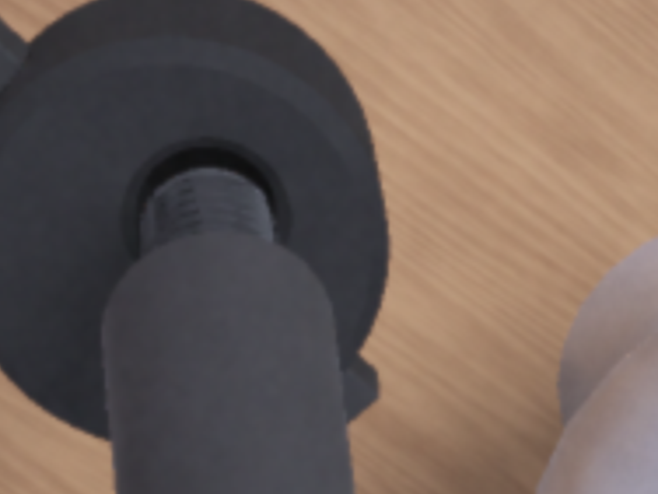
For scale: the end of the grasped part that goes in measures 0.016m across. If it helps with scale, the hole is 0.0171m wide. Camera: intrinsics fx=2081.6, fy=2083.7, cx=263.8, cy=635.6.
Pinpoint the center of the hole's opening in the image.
(206, 220)

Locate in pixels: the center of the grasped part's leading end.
(206, 227)

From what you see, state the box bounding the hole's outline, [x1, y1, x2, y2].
[134, 151, 277, 287]

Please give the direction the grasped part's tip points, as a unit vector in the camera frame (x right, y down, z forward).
[-0.07, -0.64, 0.77]

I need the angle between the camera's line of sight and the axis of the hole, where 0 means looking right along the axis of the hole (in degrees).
20°

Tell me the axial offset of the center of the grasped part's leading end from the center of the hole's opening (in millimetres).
9.0 mm

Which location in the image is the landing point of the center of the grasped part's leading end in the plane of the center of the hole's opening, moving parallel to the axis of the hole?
(207, 200)

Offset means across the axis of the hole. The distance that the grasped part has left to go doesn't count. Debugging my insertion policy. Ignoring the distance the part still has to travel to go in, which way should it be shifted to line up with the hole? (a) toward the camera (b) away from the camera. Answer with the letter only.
b

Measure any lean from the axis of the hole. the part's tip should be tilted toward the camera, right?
no

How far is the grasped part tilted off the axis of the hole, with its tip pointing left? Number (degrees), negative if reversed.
4

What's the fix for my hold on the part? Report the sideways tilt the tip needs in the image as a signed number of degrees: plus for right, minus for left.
4°
